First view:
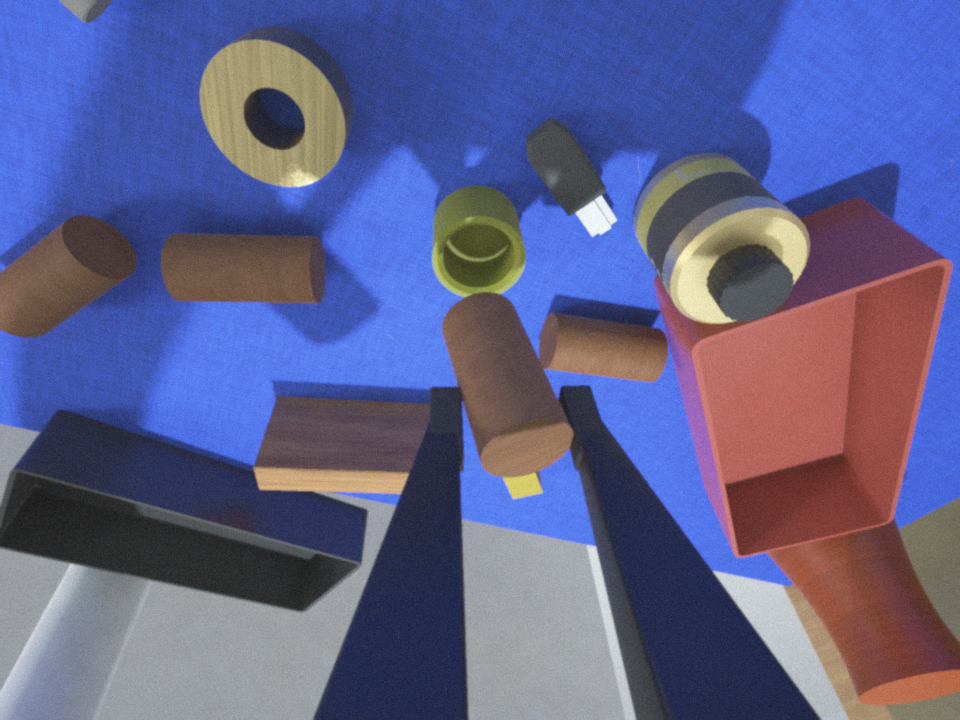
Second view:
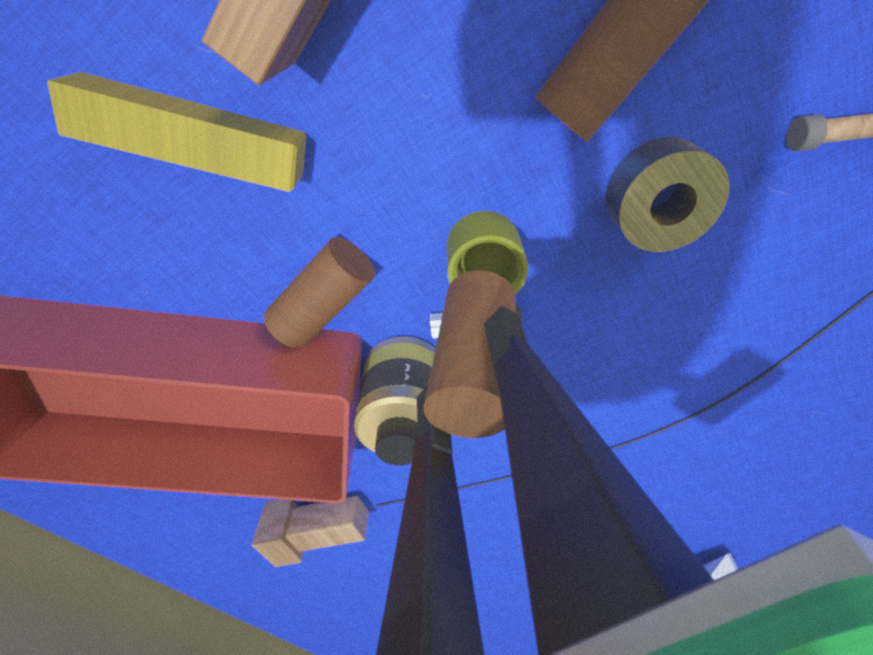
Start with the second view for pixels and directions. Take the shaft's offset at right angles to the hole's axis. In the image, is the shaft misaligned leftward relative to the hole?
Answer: Yes
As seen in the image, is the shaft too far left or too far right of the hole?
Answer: Too far left
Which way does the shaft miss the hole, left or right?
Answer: left
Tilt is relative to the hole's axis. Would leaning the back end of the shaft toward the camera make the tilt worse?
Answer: No
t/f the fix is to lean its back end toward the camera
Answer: true
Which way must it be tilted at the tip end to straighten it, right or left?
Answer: left
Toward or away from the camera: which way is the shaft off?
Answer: Toward the camera
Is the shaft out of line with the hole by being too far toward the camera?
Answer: Yes
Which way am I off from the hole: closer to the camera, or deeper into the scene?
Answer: Closer to the camera.
